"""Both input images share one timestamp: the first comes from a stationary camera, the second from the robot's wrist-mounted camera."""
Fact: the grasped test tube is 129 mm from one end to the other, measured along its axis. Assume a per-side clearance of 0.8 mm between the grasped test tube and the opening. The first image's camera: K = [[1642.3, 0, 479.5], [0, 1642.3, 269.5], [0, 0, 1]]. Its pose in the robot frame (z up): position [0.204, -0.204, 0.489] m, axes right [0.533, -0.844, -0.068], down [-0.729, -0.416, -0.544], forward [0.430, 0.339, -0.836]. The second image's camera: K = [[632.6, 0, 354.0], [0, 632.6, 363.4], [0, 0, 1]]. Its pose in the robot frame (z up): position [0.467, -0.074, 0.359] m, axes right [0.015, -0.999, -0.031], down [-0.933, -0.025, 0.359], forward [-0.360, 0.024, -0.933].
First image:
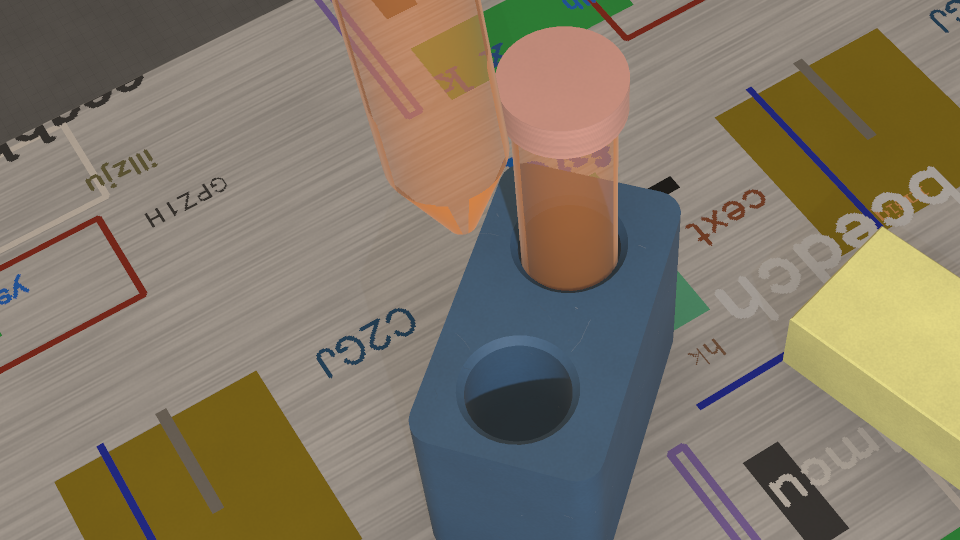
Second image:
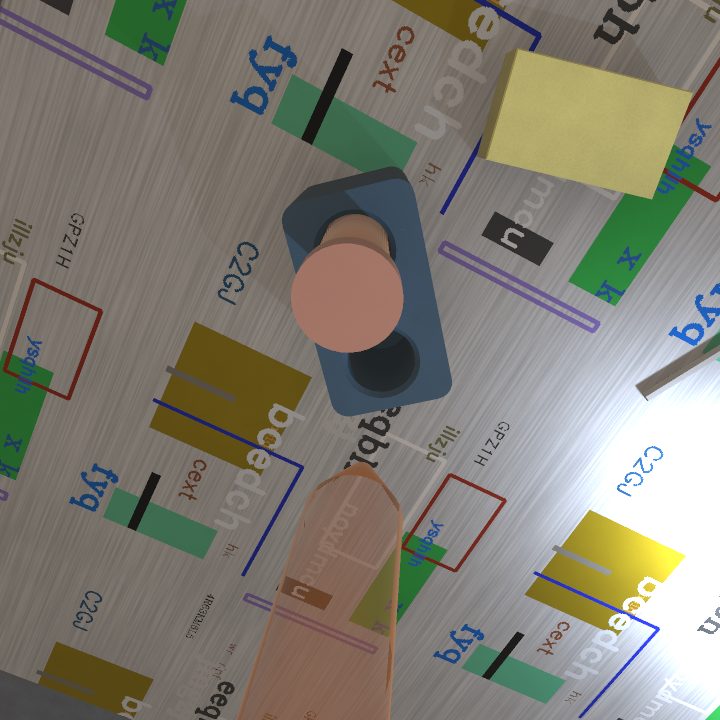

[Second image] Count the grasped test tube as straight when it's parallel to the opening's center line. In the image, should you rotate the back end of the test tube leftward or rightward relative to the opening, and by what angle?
Rightward, 5°
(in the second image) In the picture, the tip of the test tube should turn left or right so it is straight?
left
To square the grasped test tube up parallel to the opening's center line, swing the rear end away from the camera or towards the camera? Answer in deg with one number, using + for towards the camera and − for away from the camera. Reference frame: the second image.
0
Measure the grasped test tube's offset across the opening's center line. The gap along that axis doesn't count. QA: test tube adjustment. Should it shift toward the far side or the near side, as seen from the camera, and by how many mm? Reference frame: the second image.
Near side, 5.5 mm
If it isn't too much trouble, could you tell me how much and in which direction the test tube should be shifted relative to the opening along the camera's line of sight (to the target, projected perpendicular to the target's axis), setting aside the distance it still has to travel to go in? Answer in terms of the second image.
5.5 mm toward the camera
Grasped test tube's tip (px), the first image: (462, 222)
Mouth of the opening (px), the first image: (517, 388)
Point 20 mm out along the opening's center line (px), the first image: (513, 350)
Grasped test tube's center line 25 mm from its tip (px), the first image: (445, 151)
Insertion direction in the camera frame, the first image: [0.07, 0.54, 0.84]
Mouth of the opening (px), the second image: (381, 362)
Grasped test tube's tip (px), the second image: (361, 471)
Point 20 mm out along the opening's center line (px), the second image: (381, 380)
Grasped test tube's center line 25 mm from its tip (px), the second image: (352, 519)
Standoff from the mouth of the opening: 79.3 mm
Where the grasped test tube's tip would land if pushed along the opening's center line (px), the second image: (365, 374)
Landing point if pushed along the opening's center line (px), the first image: (485, 394)
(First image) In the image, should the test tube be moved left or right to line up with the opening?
Right
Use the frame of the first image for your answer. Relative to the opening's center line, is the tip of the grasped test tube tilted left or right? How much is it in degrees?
4 degrees right
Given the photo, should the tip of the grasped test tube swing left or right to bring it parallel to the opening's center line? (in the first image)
Left
